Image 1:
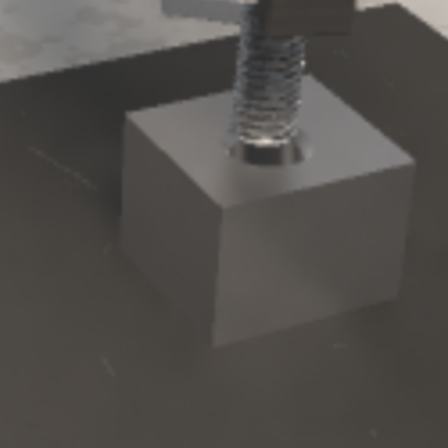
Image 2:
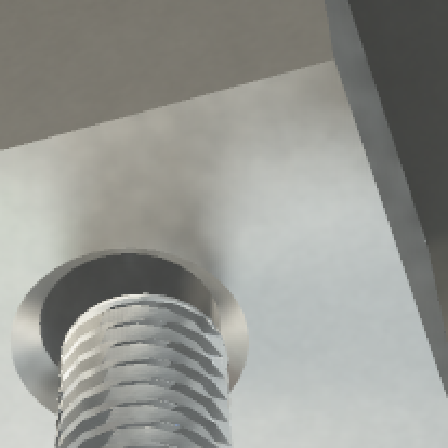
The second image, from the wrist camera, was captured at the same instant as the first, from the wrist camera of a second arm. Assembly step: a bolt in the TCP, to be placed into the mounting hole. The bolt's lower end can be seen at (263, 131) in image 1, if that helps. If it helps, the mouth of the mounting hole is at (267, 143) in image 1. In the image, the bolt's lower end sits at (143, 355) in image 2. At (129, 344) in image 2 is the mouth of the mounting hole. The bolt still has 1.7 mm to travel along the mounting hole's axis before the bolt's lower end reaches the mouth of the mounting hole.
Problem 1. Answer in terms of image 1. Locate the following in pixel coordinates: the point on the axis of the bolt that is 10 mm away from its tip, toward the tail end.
(269, 70)

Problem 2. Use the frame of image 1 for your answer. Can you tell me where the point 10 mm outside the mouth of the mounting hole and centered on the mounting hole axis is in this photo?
(272, 83)

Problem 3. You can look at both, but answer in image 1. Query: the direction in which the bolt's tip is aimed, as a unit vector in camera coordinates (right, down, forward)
[-0.05, 0.82, 0.57]

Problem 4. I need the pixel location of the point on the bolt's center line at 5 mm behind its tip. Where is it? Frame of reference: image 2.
(143, 416)

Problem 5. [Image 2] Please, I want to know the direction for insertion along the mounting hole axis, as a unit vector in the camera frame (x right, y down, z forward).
[0.00, -0.45, 0.89]

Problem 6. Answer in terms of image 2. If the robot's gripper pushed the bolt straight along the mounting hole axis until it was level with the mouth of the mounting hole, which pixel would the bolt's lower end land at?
(143, 336)

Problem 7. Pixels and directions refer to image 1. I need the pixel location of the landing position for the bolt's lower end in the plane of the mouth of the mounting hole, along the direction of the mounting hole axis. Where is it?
(262, 141)

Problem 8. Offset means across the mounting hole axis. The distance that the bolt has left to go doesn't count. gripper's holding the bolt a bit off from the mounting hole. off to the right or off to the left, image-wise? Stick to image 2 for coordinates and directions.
to the right

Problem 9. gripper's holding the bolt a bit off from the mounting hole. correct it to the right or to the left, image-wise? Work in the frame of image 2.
to the left

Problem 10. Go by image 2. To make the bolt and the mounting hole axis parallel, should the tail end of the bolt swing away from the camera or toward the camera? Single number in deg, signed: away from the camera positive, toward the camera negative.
-1

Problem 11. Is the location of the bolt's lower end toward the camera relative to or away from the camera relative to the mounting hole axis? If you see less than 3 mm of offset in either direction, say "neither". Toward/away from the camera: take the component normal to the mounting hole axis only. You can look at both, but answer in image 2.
neither

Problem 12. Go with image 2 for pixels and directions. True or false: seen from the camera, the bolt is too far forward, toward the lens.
True

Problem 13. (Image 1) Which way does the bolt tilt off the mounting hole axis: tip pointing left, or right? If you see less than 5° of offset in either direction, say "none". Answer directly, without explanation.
none

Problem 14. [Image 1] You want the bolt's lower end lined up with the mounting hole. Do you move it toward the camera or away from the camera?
Toward

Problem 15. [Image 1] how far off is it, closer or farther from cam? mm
farther, 1 mm
